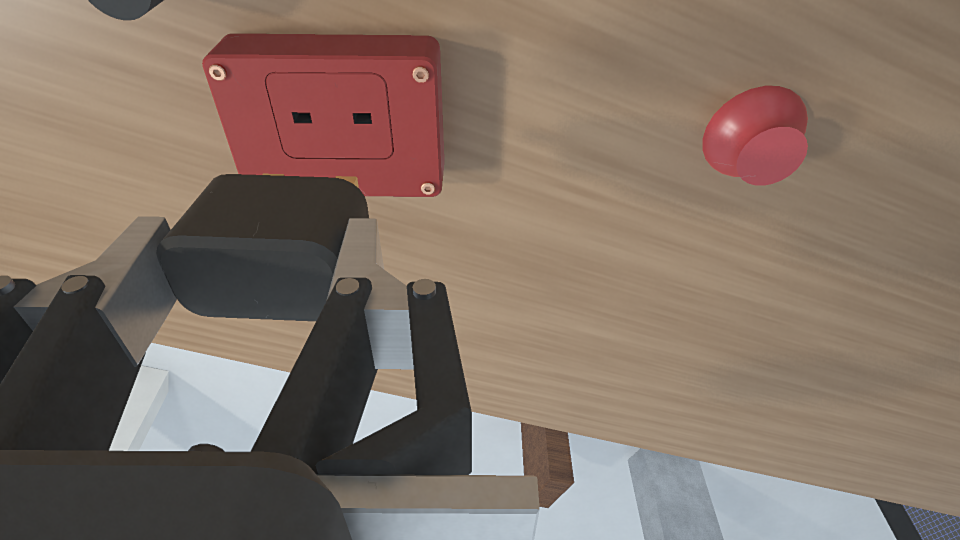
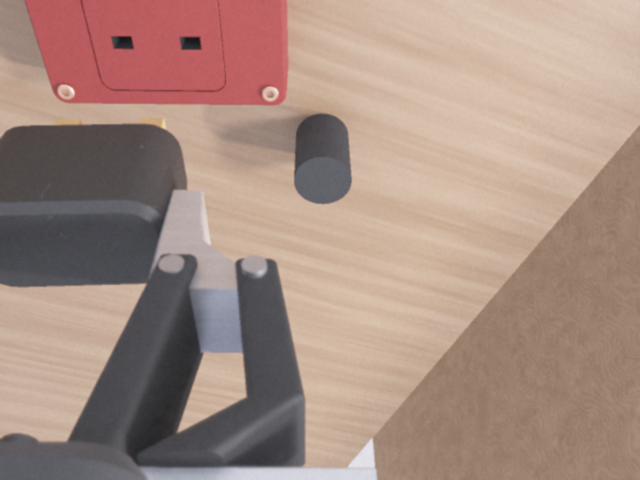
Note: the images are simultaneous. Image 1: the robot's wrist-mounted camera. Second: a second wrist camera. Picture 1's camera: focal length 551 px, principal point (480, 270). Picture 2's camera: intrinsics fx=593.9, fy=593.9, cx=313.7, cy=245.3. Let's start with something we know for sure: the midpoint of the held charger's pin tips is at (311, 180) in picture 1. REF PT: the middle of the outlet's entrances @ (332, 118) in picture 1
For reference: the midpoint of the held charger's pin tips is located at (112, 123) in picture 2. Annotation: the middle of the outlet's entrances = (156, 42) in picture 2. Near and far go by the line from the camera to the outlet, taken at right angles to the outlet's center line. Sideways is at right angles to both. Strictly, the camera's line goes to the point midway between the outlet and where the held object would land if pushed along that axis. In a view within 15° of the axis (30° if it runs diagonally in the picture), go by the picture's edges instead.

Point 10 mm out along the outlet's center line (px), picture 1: (326, 131)
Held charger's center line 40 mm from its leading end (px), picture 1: (265, 263)
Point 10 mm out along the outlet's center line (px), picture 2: (150, 56)
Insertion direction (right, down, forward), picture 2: [0.00, -0.67, 0.74]
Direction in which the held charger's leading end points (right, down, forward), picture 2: [-0.05, -0.71, 0.71]
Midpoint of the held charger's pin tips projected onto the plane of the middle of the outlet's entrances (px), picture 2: (147, 51)
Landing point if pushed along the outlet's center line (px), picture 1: (340, 110)
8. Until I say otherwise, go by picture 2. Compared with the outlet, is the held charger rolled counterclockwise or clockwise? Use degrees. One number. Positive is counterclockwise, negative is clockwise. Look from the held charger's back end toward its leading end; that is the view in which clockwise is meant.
0
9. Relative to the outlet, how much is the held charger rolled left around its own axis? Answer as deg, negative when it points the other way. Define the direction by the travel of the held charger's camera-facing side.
0
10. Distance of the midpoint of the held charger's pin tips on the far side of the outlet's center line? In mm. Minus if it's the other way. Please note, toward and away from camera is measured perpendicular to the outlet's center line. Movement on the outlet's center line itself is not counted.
4.3
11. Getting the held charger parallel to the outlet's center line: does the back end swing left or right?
Left
